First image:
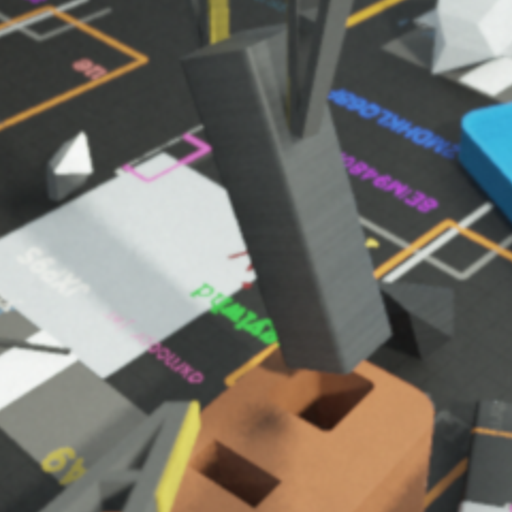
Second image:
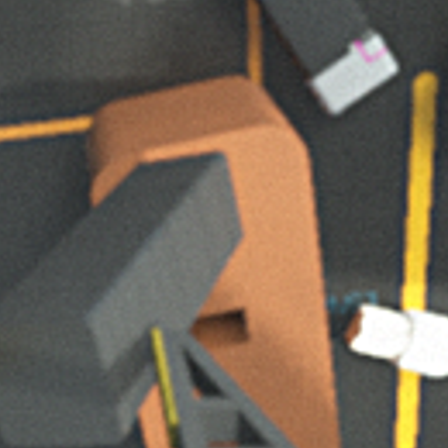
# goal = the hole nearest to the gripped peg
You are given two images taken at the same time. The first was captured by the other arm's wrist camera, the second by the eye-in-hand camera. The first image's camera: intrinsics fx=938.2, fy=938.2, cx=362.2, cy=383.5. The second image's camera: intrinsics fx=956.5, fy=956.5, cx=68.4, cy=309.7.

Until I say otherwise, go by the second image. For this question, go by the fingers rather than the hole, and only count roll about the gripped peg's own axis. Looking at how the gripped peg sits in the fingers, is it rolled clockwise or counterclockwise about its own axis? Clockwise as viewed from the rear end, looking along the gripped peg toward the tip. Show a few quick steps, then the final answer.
Across its tip, its midline runs from [178, 155] to [199, 247]
Square in the fingers, that would run from [192, 155] to [186, 246]
So it's rolled about 17° counterclockwise
Answer: counterclockwise
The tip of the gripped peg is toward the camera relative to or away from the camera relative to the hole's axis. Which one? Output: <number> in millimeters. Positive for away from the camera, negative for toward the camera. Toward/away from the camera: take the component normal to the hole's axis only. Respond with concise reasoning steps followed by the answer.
The second image: tip at [189, 202], hole at [181, 209]
The first image: tip at [338, 349], hole at [320, 390]
Let g be the gap along the axis, d the offset away from the second image's camera, and s the offset to the right in the second image
s ≈ 2.3 mm
In the second image it looks -0.9 mm out along the axis: 0.4 g + 0.92 d - 0.01 s = -0.9
In the first image it looks 11.0 mm out along the axis: 0.68 g - 0.62 d - 0.39 s = 11.0
Solving: g = 11.9 mm, d = -6.1 mm
Answer: -6.1
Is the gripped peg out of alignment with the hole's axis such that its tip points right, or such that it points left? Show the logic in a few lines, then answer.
Tip at [189, 202]
50 mm back along its center line: [115, 296]
If it were straight, that would be at [223, 303]
The difference has a component of 100.9 px left
At about 5.37 px/mm, that's 100.9 / 5.37 = 18.8 mm
Its rear end leans asin(18.8 / 50) = 22° that way, so its tip points right
Answer: right
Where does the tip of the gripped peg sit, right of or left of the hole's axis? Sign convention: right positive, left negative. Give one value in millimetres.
2.3
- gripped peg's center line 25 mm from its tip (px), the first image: [312, 267]
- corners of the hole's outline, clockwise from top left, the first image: [262, 396], [314, 349], [378, 384], [328, 435]
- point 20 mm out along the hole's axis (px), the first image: [319, 339]
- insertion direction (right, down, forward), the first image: [-0.01, 0.68, 0.73]
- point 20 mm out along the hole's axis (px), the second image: [191, 242]
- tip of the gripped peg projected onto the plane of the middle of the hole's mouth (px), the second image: [182, 184]
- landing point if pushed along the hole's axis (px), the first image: [338, 379]
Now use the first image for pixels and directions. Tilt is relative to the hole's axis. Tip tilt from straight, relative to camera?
18° toward the camera.
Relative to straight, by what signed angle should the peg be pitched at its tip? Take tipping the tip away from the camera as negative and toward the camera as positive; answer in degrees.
-18°
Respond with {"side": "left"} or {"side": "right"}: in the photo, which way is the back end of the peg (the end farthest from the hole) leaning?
{"side": "left"}
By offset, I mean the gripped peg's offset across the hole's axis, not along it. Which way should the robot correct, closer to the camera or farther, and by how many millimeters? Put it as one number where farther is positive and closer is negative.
-4.1 mm
